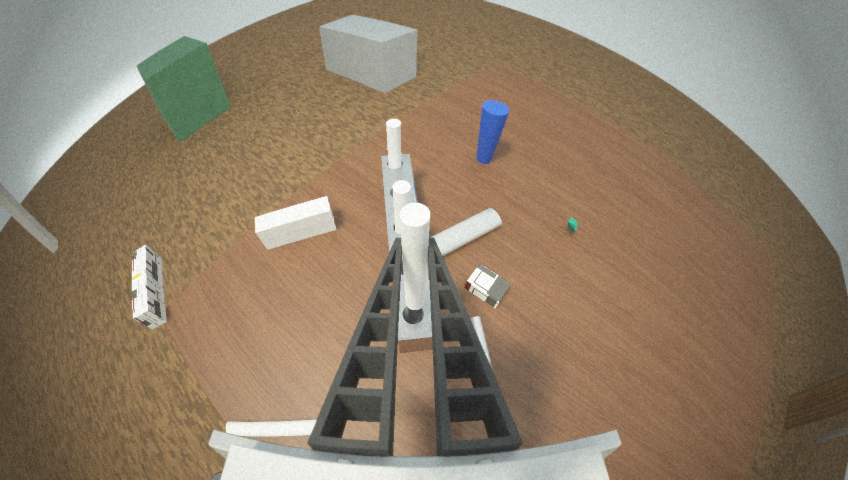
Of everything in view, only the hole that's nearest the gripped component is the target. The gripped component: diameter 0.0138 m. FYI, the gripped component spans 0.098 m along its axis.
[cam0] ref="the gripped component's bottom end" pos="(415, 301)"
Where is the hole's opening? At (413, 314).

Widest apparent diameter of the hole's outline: 21 px
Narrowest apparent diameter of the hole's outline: 20 px
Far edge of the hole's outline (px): (413, 304)
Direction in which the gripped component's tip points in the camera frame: [0.00, 0.56, 0.83]
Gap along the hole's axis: 22.9 mm
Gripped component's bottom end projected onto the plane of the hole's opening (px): (414, 312)
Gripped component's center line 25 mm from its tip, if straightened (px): (415, 287)

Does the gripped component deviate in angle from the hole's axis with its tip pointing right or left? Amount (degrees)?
1° right

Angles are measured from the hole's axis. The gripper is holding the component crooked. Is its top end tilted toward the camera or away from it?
away

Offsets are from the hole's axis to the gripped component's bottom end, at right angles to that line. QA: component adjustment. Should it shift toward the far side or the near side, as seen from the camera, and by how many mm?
Near side, 1.4 mm

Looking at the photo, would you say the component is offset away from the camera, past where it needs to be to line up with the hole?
Yes
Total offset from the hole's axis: 1.7 mm
